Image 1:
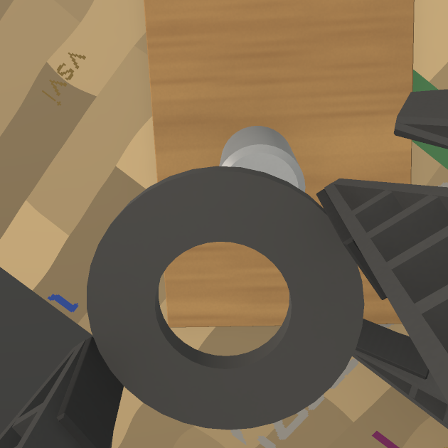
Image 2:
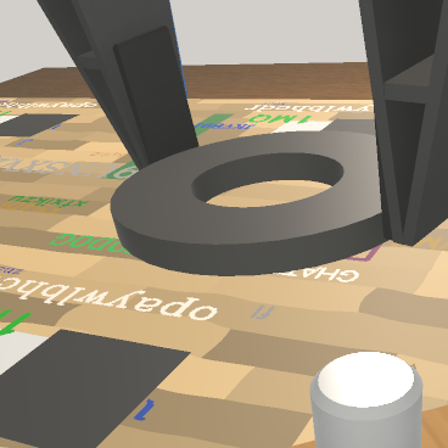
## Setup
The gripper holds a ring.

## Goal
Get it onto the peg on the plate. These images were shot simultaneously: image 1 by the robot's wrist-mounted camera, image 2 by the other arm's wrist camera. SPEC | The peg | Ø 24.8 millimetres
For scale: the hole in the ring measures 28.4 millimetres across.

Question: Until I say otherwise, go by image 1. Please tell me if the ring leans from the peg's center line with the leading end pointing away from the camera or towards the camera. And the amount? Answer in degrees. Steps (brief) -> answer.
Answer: Leading end at [223, 296]
10 mm back along its center line: [221, 316]
If it were straight, that would be at [221, 316]
The difference has a component of 0.0 px towards the camera
At about 4.64 px/mm, that's 0.0 / 4.64 = 0.0 mm
Its back end leans asin(0.0 / 10) = 0° that way
So: 0°

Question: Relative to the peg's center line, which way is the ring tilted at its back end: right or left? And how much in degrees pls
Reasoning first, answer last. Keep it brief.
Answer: Leading end at [223, 296]
10 mm back along its center line: [221, 316]
If it were straight, that would be at [221, 316]
The difference has a component of 0.0 px left
At about 5.01 px/mm, that's 0.0 / 5.01 = 0.0 mm
Its back end leans asin(0.0 / 10) = 0° that way
So: 0°

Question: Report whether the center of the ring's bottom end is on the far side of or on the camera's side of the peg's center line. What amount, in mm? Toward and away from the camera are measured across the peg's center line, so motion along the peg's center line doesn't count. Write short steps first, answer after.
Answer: Image 1: leading end at [223, 296], peg at [260, 190]
Image 2: leading end at [270, 206], peg at [365, 378]
Let g be the gap along the axis, d the offset away from image 1's camera, and s the offset to the right in image 1
s ≈ -8.8 mm
In image 1 it looks 21.9 mm out along the axis: 0.24 g + 0.96 d + 0.11 s = 21.9
In image 2 it looks 33.1 mm out along the axis: 0.82 g - 0.17 d - 0.55 s = 33.1
Solving: g = 37.5 mm, d = 14.5 mm
So: Far side, 14.5 mm
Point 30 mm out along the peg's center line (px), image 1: [263, 221]
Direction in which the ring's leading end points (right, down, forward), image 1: [0.09, -0.21, 0.97]
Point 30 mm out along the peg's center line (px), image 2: [360, 247]
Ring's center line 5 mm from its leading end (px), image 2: [267, 179]
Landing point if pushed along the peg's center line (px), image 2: [291, 370]
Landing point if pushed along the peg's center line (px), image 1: [228, 240]

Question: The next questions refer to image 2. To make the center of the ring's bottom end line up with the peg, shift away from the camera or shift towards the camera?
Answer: Towards

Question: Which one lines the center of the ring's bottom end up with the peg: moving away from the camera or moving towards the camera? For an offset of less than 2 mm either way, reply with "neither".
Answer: Towards
